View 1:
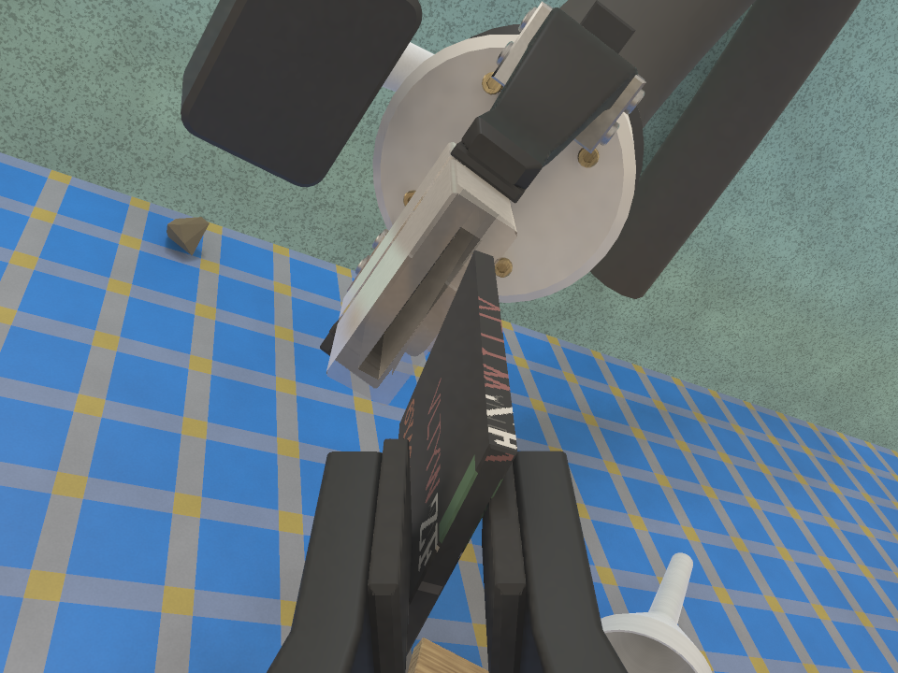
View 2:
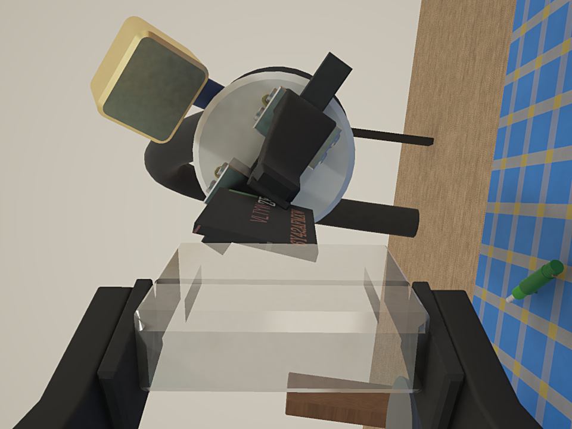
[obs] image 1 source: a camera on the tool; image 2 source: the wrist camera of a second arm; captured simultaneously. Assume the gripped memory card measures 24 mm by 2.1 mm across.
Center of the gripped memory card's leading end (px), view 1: (443, 344)
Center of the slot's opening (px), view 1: (417, 307)
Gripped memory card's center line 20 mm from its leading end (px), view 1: (442, 462)
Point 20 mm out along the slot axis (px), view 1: (413, 392)
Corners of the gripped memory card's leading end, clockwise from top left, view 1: (474, 248), (493, 255), (416, 427), (399, 422)
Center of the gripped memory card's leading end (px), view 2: (255, 243)
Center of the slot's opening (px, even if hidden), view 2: (282, 274)
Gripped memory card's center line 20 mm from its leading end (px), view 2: (262, 214)
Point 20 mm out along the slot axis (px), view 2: (283, 235)
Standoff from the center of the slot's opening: 16.5 mm
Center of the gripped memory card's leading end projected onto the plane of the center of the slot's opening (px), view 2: (249, 277)
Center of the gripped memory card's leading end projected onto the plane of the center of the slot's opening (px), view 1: (442, 280)

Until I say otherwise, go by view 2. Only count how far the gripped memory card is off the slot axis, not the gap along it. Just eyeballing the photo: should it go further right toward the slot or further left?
It should go further right.

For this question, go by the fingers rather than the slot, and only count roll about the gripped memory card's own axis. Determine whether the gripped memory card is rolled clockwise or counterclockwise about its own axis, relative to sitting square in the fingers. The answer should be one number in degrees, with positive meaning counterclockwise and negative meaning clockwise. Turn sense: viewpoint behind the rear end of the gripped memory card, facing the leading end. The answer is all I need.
-21

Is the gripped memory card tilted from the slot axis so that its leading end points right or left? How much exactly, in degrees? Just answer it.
1° left

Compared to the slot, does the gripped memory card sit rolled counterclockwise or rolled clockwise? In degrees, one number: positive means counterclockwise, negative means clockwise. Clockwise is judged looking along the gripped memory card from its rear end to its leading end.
+13

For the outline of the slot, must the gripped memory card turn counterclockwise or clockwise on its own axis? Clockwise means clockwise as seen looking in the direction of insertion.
Clockwise

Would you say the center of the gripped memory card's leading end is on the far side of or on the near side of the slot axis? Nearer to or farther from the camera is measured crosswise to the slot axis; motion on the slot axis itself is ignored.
Far side

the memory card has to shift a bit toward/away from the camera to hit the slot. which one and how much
toward, 1.0 mm

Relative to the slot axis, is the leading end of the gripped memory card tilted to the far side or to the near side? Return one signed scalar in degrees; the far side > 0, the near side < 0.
0

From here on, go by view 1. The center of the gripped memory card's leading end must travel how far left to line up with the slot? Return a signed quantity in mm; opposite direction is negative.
+3.2

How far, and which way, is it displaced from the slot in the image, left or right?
3.2 mm right

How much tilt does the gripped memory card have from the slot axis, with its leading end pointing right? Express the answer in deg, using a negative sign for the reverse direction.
+1

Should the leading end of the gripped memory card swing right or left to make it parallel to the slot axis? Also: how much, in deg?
1° left
